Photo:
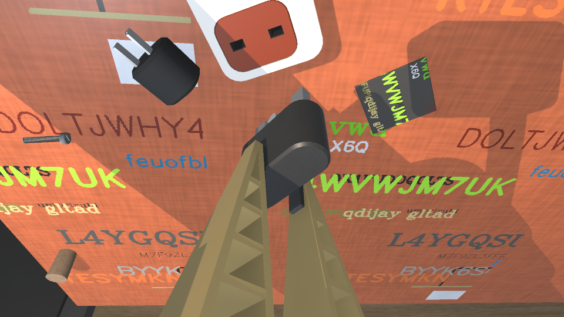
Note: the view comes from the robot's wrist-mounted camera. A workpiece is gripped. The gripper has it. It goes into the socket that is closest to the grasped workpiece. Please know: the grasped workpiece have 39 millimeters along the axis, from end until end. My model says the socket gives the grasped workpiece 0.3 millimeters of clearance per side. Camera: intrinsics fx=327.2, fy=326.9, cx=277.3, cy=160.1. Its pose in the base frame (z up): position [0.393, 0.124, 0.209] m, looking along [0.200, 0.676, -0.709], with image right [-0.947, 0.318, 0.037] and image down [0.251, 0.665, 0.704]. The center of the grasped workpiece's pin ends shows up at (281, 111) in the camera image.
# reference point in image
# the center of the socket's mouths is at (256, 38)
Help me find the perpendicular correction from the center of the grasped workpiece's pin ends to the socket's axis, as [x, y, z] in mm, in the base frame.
[8.9, -6.3, 0.0]
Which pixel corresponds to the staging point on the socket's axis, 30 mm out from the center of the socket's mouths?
(256, 66)
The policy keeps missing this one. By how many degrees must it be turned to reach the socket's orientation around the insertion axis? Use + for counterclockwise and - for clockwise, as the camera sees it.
-29°
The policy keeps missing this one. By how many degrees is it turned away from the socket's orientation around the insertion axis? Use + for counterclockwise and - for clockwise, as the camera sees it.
29°
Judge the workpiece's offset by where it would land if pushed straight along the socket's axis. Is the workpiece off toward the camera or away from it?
away
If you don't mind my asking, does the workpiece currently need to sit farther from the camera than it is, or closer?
closer
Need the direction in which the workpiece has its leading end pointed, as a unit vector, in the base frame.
[-0.04, 0.04, -1.00]
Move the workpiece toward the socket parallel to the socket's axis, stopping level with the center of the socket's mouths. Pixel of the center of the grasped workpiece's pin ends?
(276, 43)
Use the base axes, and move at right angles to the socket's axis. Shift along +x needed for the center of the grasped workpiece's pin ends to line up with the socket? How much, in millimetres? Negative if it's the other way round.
+8.9
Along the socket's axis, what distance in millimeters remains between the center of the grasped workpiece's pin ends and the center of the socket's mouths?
61.4 mm
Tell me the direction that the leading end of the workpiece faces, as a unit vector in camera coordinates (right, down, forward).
[0.01, -0.69, 0.72]
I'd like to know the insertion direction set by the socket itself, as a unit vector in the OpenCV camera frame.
[-0.04, -0.70, 0.71]
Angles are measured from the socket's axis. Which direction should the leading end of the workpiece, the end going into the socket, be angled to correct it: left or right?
left
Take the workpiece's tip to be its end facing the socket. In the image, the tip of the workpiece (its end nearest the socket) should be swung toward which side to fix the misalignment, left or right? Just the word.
left
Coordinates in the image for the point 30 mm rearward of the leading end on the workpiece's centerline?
(280, 161)
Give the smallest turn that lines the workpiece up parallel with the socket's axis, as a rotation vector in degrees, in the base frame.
[-2, -2, 0]
